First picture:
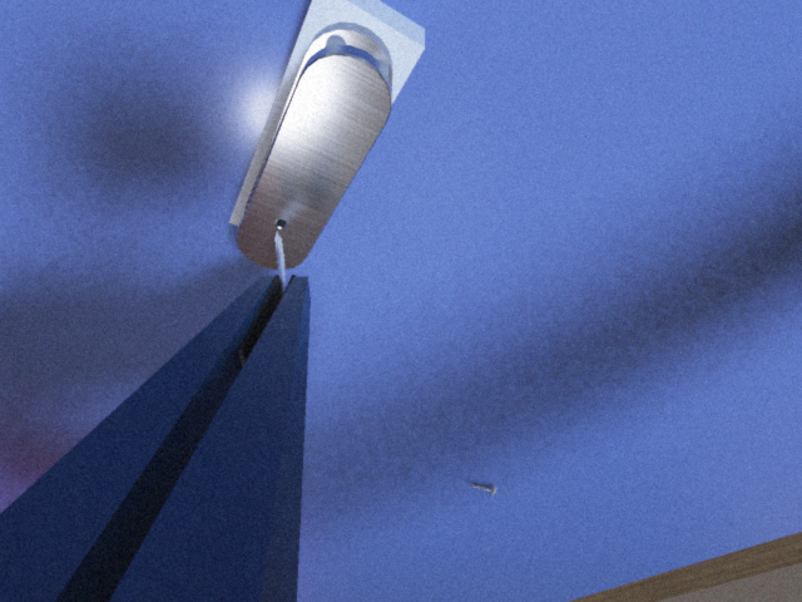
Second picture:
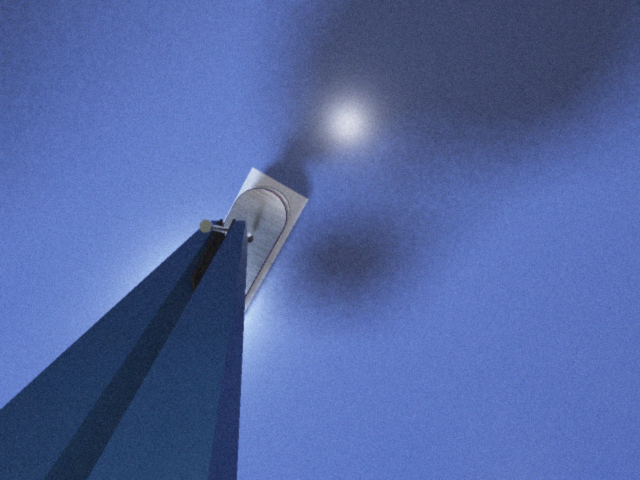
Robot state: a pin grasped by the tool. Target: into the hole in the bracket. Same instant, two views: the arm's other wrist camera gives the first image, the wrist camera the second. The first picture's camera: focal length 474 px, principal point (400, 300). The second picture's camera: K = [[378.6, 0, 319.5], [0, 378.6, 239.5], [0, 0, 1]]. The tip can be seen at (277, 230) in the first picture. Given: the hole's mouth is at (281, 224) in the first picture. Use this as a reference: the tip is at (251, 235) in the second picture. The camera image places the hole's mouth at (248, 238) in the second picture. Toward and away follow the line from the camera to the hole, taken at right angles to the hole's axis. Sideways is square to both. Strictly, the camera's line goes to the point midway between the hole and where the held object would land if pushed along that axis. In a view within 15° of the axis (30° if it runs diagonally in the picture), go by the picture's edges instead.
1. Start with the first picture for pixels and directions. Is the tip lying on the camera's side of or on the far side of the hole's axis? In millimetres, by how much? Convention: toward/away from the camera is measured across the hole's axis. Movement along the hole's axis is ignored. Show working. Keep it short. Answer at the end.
The first picture: tip at (277, 230), hole at (281, 224)
The second picture: tip at (251, 235), hole at (248, 238)
Let g be the gap along the axis, d the offset away from the first picture's camera, and s the offset to the right in the first picture
s ≈ -0.7 mm
In the first picture it looks 2.2 mm out along the axis: 0.69 g + 0.72 d = 2.2
In the second picture it looks -1.6 mm out along the axis: 0.27 g - 0.87 d + 0.41 s = -1.6
Solving: g = 1.2 mm, d = 1.9 mm
Final answer: Far side, 1.9 mm

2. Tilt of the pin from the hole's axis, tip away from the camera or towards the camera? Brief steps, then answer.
Tip at (277, 230)
10 mm back along its center line: (280, 259)
If it were straight, that would be at (271, 254)
The difference has a component of 3.7 px away from the camera
At about 2.34 px/mm, that's 3.7 / 2.34 = 1.6 mm
Its back end leans asin(1.6 / 10) = 9° that way, so its tip points towards the camera
Final answer: Towards

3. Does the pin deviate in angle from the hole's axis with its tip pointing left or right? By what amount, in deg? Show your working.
Tip at (277, 230)
10 mm back along its center line: (280, 259)
If it were straight, that would be at (271, 254)
The difference has a component of 10.4 px right
At about 3.62 px/mm, that's 10.4 / 3.62 = 2.9 mm
Its back end leans asin(2.9 / 10) = 17° that way, so its tip points left
Final answer: Left, 17°

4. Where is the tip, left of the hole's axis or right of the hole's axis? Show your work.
Tip at (277, 230), hole at (281, 224)
Gap along the axis ≈ 1.2 mm
Pushed straight in, it lands at (278, 228)
Its miss has a component of 2.4 px left
Scale that way ≈ 3.49 px/mm
Offset = 2.4 / 3.49 = 0.7 mm
Final answer: Left
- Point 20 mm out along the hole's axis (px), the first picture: (269, 274)
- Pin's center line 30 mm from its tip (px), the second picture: (214, 227)
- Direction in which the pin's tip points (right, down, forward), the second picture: [0.22, 0.07, 0.97]
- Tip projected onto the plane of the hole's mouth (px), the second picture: (251, 234)

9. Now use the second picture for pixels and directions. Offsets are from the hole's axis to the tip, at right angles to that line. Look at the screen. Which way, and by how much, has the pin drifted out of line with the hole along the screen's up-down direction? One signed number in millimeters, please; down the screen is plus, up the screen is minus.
-1.5 mm

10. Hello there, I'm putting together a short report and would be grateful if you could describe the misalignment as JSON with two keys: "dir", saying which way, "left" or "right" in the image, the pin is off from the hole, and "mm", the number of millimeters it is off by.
{"dir": "right", "mm": 1.3}
